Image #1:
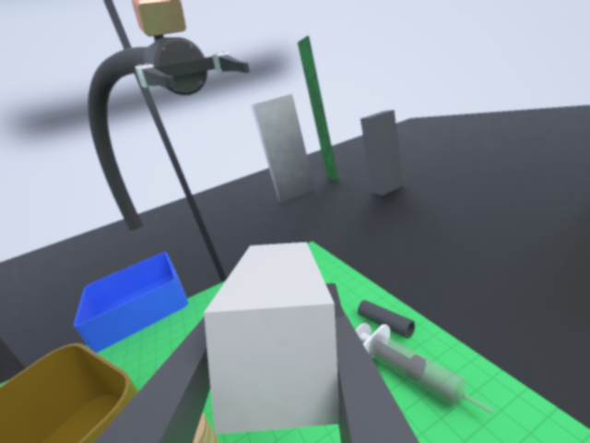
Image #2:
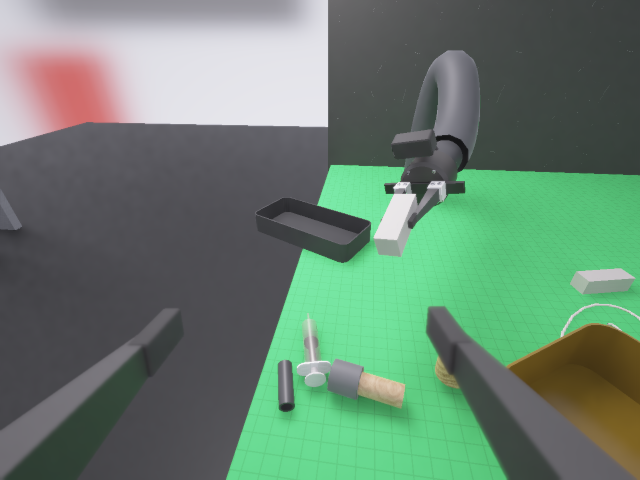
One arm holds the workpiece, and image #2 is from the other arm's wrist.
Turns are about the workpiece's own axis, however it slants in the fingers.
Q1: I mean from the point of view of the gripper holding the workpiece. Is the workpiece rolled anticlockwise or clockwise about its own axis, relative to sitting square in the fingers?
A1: anticlockwise
